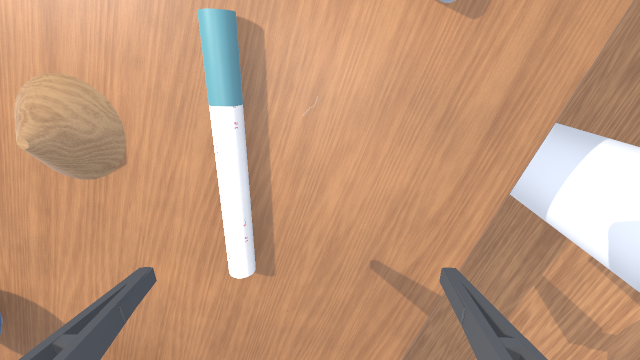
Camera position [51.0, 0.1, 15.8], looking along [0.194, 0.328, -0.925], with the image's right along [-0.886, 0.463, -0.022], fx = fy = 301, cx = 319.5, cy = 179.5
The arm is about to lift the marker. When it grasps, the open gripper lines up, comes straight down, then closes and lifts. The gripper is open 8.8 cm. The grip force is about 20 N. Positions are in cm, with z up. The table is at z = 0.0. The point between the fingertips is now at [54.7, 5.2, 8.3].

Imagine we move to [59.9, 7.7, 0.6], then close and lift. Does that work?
Yes.

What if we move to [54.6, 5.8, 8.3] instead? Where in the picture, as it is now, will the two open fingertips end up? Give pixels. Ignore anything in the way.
[167, 286] and [447, 287]

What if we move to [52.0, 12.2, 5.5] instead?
[331, 321] and [527, 323]

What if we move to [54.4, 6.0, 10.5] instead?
[138, 349] and [492, 352]

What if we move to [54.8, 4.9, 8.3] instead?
[145, 269] and [432, 270]

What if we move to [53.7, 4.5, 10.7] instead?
[110, 306] and [510, 308]

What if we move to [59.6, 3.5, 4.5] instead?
[89, 227] and [287, 227]

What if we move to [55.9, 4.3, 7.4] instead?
[122, 250] and [384, 250]
